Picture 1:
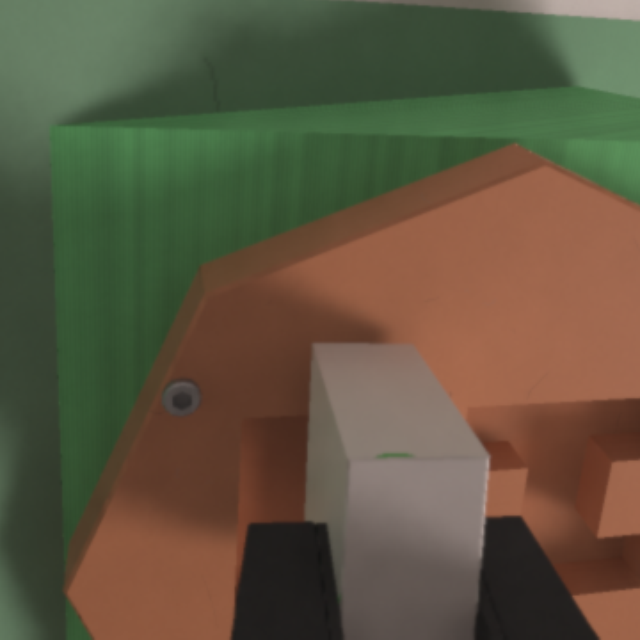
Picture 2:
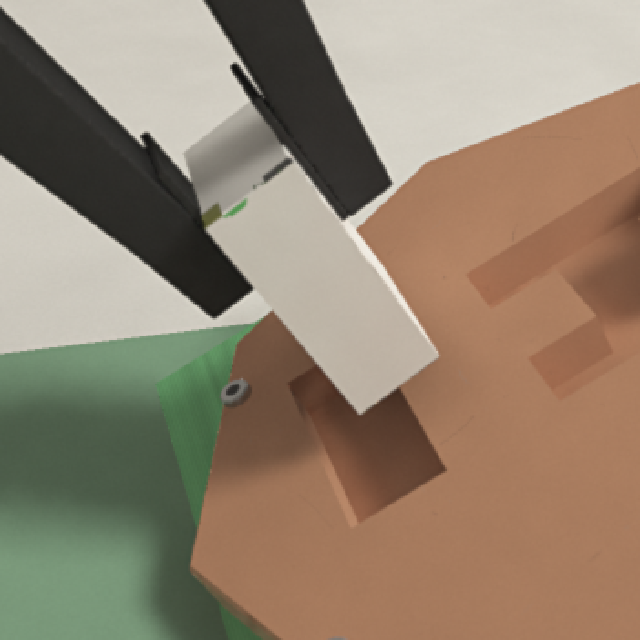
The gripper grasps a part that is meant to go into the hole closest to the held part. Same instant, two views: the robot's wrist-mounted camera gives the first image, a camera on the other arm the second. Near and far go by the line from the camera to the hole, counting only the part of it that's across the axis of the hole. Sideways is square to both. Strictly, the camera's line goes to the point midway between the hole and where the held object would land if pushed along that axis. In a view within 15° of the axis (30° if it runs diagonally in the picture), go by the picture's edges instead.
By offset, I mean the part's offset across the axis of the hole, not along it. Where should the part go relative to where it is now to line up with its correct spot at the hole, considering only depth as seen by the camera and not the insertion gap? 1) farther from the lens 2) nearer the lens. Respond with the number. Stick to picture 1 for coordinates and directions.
1
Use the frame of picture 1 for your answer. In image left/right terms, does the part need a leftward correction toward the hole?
Yes
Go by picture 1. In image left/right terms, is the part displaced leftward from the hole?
No
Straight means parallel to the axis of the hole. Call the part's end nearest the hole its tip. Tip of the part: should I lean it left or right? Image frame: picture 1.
Left.
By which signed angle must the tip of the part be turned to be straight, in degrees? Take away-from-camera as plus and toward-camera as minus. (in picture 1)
-10.1°
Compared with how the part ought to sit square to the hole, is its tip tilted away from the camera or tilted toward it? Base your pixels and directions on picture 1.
Away from the camera
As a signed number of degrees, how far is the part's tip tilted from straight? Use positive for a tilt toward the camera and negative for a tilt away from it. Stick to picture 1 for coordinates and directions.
-10.1°
